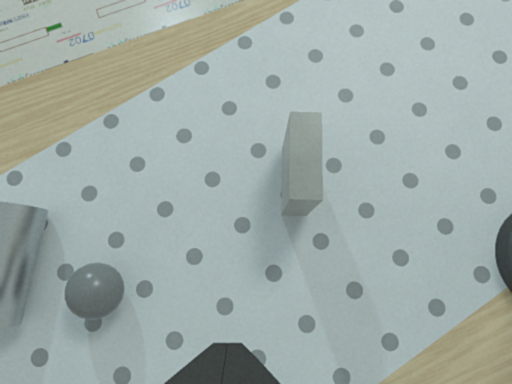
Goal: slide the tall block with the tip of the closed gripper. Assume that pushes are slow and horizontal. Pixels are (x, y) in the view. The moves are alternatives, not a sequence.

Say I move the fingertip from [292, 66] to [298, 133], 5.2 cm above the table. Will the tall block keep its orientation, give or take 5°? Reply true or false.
true

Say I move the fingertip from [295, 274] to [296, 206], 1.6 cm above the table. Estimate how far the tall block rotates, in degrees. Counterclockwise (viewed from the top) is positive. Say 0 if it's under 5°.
0

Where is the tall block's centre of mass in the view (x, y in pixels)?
[299, 169]

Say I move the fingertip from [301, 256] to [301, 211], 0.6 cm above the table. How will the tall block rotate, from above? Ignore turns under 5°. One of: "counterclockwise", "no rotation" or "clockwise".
no rotation

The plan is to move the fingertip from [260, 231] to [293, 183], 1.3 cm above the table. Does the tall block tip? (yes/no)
no
